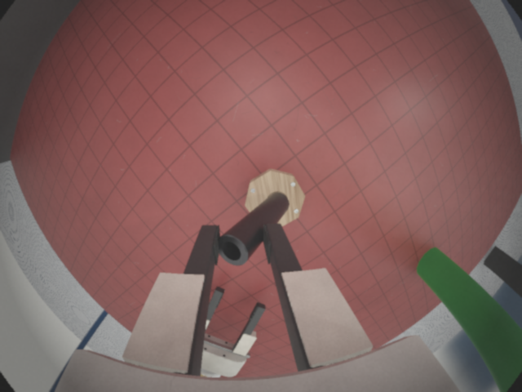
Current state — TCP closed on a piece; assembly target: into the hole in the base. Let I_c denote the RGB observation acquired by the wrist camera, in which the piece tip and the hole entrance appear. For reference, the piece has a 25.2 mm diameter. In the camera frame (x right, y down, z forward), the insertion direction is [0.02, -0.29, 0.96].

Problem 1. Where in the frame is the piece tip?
(278, 203)

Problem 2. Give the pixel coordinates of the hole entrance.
(277, 201)

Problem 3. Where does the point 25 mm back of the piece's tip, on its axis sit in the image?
(270, 211)

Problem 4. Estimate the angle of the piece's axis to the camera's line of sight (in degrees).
27.0

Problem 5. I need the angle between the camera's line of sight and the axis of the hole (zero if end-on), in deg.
19.1

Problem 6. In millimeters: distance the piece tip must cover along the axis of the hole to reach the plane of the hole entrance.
Hard to tell at this size: about 9 to 34 mm. A closer look would settle it.

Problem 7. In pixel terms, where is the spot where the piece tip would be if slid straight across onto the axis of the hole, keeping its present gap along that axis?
(278, 206)

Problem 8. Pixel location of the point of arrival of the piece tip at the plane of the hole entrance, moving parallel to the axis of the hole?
(277, 198)

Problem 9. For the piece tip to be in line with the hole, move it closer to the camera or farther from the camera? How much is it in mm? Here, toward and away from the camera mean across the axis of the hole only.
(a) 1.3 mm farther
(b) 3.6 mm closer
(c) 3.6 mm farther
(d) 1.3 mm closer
c

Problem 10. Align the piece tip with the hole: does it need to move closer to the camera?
No

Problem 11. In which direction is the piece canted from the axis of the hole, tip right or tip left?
Right

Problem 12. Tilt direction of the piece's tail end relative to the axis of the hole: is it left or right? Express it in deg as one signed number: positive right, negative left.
-22.1
